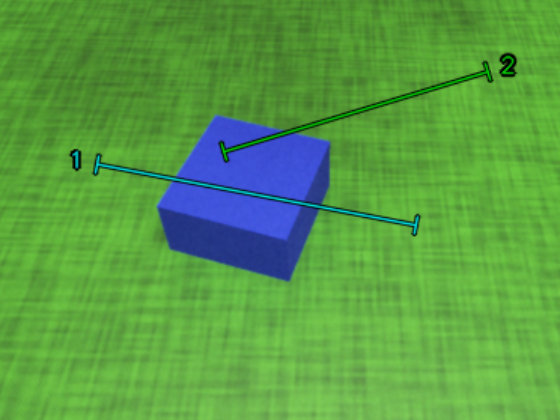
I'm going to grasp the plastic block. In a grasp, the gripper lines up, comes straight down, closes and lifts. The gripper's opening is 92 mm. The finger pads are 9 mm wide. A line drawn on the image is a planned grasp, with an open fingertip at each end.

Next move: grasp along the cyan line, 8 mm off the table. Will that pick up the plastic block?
Yes.
